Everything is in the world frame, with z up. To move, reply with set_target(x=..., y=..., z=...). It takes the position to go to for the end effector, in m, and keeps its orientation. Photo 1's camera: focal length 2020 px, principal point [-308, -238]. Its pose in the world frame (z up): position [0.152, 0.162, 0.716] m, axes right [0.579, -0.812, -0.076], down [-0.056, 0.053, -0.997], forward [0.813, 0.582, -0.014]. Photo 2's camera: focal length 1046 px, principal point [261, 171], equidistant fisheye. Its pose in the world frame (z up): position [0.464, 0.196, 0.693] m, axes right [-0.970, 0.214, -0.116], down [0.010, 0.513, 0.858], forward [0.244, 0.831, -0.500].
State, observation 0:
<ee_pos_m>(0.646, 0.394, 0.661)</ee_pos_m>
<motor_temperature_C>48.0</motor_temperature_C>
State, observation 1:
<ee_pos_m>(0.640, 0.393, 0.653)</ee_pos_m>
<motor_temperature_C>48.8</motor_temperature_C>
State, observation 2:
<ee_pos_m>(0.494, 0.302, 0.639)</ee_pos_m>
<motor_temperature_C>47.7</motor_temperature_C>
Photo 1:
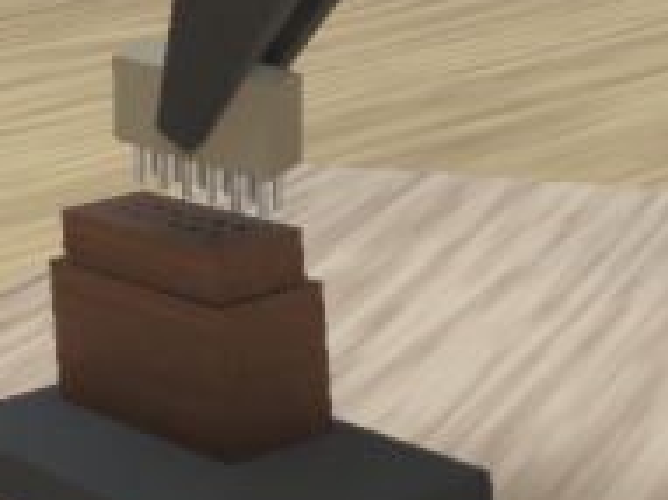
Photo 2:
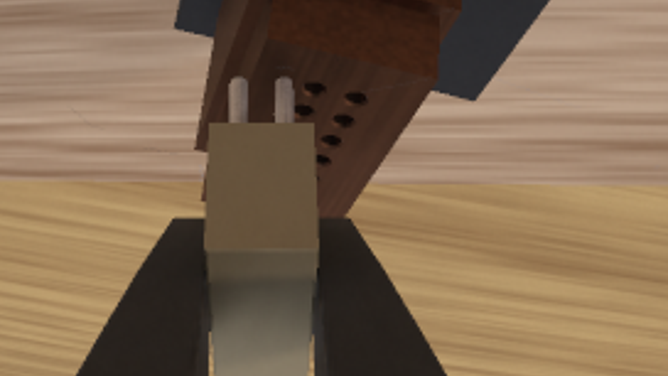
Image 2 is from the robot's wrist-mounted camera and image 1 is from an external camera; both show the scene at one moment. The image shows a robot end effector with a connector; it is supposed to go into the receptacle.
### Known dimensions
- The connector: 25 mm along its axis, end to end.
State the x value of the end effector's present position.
0.494
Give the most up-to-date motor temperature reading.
47.7 C
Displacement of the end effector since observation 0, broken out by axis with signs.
(-0.152, -0.092, -0.022)
